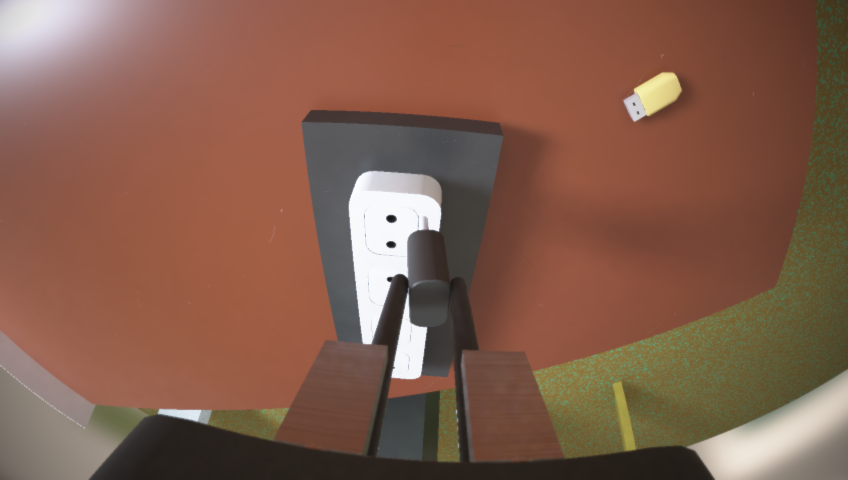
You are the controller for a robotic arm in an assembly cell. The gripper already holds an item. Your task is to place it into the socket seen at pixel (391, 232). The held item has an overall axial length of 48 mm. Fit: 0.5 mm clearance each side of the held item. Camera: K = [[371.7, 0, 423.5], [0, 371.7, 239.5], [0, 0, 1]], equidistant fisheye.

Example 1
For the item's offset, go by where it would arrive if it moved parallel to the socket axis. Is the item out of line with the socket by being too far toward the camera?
Yes

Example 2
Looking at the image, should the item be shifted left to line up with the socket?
Yes

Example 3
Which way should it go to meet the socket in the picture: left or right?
Left

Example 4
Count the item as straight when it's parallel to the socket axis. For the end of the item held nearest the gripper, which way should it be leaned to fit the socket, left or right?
left

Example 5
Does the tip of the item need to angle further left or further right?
Further right

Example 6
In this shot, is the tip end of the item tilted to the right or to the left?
It's tilted to the left.
